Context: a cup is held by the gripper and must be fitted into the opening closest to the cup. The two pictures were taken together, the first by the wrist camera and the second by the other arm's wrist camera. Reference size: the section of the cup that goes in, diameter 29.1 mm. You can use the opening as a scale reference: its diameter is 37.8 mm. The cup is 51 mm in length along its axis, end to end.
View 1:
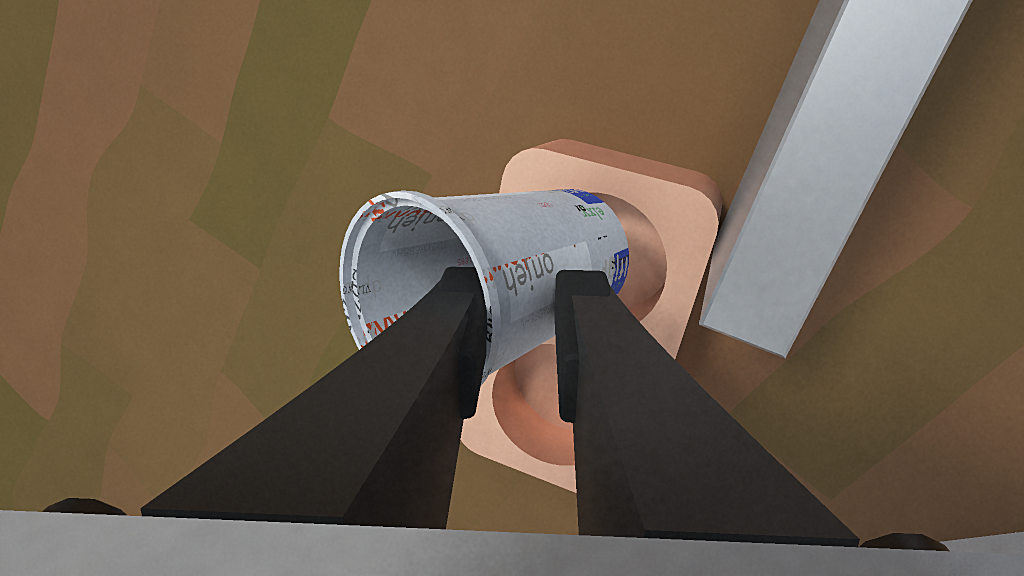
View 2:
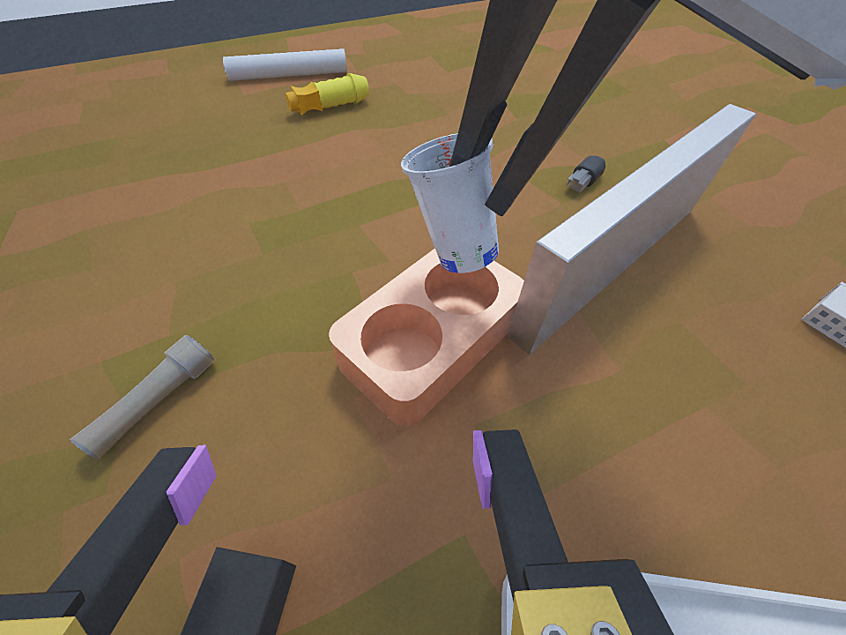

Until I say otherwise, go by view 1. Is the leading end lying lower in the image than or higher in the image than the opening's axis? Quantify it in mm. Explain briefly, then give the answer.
Leading end at (573, 252), opening at (591, 265)
Gap along the axis ≈ 14.8 mm
Pushed straight in, it lands at (587, 237)
Its miss has a component of 27.7 px toward the top of the picture
Scale that way ≈ 3.81 px/mm
Offset = 27.7 / 3.81 = 7.3 mm
So: 7.3 mm higher
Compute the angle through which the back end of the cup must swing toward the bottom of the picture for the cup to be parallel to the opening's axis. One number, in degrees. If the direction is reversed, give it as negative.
+2
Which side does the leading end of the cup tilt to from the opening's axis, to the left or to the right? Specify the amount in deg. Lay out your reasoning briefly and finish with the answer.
Leading end at (573, 252)
50 mm back along its center line: (413, 301)
If it were straight, that would be at (498, 327)
The difference has a component of 92.1 px to the left
At about 5.5 px/mm, that's 92.1 / 5.5 = 16.7 mm
Its back end leans asin(16.7 / 50) = 20° that way, so its leading end points to the right
So: 20 deg right
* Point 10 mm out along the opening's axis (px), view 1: (582, 276)
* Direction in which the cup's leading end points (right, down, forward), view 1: [0.63, -0.22, 0.75]
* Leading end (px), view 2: (468, 254)
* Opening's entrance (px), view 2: (461, 285)
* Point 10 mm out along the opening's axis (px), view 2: (463, 271)
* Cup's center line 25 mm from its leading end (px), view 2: (458, 208)
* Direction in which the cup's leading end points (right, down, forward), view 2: [0.26, 0.73, 0.63]
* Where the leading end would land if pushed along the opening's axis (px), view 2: (466, 275)
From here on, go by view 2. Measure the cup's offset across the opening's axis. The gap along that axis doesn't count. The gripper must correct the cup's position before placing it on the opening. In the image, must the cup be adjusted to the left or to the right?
To the left
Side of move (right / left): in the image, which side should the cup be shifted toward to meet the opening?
Left
